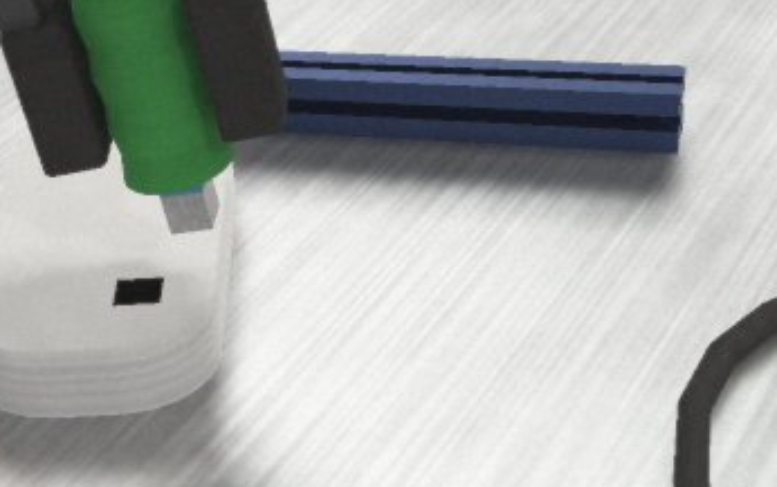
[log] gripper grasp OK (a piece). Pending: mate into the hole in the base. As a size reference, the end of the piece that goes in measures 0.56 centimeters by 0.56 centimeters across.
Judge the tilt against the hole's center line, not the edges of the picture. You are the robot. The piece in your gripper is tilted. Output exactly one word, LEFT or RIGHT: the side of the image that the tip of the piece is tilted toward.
RIGHT
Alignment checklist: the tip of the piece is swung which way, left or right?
right
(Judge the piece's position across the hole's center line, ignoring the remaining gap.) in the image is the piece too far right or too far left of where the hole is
too far right
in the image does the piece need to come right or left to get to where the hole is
left
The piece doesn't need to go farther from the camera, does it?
No, it doesn't.
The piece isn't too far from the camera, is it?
Yes, it is.
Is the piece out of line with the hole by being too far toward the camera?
No
